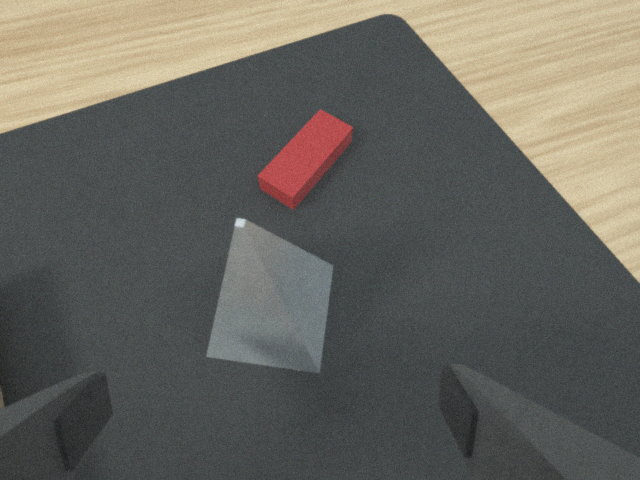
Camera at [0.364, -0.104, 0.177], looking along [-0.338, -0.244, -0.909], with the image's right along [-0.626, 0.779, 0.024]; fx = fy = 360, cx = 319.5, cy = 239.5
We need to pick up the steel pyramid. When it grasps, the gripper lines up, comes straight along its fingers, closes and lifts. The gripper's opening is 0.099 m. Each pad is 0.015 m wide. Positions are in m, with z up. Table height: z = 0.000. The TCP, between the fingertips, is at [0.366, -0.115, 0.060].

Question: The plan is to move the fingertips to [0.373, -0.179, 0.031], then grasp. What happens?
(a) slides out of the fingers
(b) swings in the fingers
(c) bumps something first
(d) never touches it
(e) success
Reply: c

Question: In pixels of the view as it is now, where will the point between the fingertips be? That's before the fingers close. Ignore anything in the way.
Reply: [156, 300]
